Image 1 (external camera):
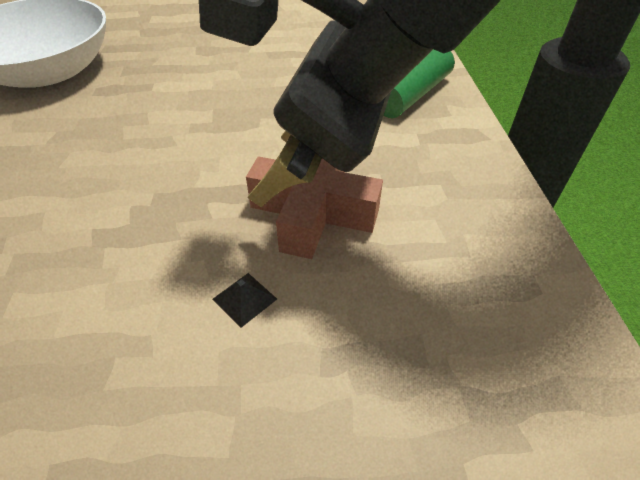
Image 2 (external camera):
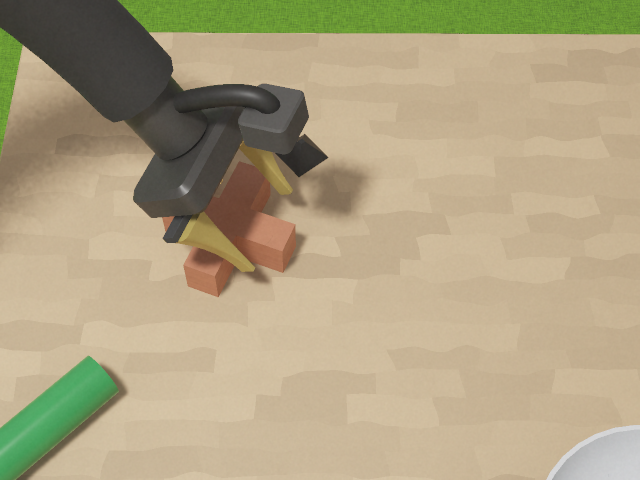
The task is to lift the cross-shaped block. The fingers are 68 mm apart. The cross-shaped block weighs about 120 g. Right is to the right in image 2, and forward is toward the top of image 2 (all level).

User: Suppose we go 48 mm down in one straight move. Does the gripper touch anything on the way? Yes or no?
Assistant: Yes
